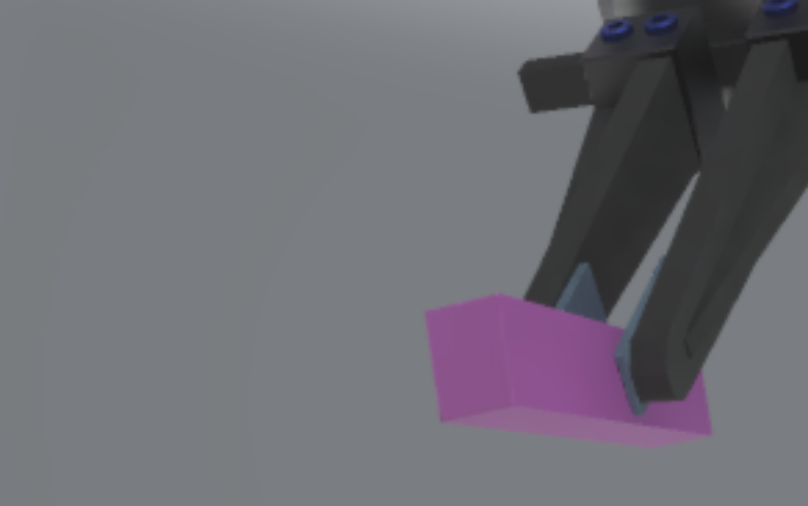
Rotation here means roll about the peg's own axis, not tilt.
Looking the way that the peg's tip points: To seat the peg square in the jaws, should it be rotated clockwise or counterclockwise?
Counterclockwise
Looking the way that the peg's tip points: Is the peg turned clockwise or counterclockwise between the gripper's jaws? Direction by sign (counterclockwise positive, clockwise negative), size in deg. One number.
-8
